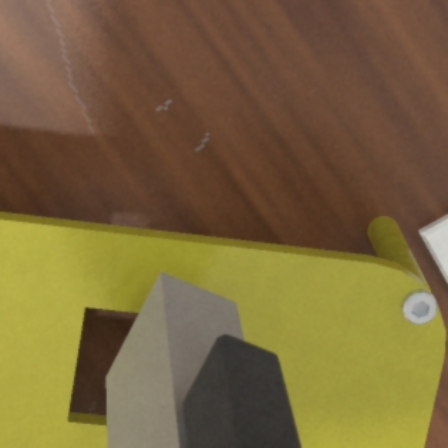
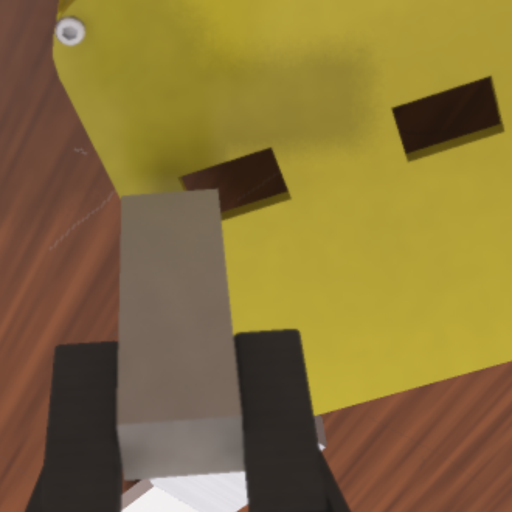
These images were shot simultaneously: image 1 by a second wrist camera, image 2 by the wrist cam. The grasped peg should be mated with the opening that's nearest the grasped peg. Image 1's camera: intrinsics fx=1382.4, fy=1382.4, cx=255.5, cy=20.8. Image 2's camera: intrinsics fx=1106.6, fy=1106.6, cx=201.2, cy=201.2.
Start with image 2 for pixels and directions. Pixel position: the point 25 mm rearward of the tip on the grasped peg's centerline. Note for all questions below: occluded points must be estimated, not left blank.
[176, 312]
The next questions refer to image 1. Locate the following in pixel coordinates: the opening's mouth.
[119, 369]
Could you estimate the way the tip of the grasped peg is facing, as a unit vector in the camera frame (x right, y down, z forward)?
[-0.11, -0.27, 0.96]
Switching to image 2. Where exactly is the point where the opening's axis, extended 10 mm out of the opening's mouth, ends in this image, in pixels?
[239, 220]
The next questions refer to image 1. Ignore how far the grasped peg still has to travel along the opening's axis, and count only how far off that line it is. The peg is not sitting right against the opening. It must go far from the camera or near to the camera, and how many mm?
Far from the camera, by 9.5 mm.
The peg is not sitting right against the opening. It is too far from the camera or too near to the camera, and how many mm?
Too near to the camera, by 9.5 mm.
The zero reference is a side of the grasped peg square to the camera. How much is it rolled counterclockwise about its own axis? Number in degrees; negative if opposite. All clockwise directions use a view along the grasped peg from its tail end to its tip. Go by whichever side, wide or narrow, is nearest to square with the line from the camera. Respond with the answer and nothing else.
-31.5
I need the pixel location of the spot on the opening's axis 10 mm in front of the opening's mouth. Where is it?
[120, 407]
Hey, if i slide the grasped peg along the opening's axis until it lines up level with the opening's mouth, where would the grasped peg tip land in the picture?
[167, 304]
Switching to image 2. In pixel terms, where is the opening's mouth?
[235, 188]
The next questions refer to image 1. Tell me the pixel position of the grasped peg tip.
[171, 339]
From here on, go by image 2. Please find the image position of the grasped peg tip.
[171, 218]
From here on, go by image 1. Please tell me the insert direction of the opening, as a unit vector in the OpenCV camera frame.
[-0.11, -0.26, 0.96]
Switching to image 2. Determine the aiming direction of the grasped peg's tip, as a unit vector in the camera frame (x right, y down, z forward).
[-0.05, -0.58, 0.82]
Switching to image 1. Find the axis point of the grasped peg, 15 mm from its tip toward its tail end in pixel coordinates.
[177, 399]
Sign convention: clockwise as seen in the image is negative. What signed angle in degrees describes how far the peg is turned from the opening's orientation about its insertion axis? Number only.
-16.8
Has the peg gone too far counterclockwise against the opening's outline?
No
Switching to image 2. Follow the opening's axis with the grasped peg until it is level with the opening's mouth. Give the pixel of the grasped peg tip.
[170, 184]
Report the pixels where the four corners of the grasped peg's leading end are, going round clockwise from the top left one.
[121, 195], [217, 188], [220, 239], [127, 246]
